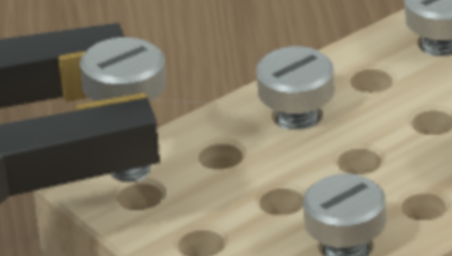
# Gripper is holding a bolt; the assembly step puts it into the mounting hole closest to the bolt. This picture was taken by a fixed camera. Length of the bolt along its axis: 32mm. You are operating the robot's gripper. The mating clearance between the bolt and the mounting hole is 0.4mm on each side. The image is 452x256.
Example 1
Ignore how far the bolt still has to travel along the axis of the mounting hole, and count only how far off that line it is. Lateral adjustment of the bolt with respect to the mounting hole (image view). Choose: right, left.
Right
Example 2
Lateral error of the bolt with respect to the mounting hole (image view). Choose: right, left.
Left
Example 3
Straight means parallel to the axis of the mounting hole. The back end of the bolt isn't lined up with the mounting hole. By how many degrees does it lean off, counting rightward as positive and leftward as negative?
+1.5°
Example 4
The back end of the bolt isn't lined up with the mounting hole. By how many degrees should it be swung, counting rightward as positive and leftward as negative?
-1.5°
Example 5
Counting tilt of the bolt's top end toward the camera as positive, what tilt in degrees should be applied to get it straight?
2.5°
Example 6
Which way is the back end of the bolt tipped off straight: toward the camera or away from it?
The back end is tipped away from the camera.
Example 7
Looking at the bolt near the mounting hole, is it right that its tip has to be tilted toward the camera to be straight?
No
